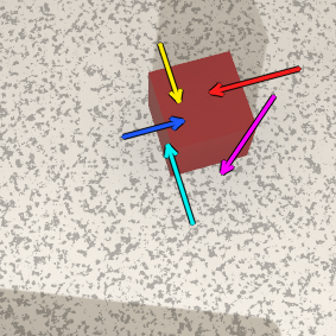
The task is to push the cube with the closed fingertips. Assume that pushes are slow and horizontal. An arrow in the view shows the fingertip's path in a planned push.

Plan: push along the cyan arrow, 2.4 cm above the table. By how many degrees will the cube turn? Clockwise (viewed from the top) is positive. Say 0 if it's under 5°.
19
